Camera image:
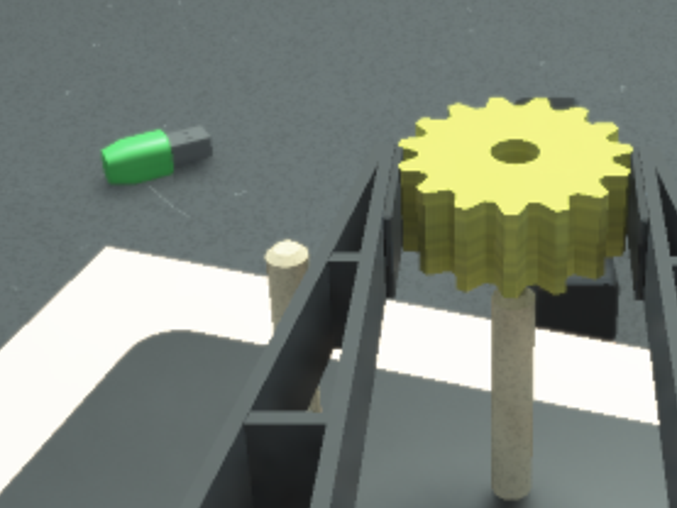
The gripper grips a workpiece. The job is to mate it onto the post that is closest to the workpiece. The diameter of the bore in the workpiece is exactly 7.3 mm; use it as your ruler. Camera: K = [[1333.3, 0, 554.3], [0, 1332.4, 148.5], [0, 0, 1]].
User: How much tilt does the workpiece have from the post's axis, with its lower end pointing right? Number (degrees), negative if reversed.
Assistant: 0
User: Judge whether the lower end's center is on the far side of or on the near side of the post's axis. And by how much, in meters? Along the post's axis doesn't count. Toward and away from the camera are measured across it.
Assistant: 0.0000 m
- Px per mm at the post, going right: 6.5
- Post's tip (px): (513, 289)
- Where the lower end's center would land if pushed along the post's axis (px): (513, 289)
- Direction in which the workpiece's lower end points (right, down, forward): [-0.03, 0.87, 0.50]
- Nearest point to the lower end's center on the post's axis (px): (514, 231)
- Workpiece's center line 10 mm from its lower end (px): (515, 173)
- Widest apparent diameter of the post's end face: 27 px
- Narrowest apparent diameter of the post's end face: 16 px
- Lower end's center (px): (514, 231)
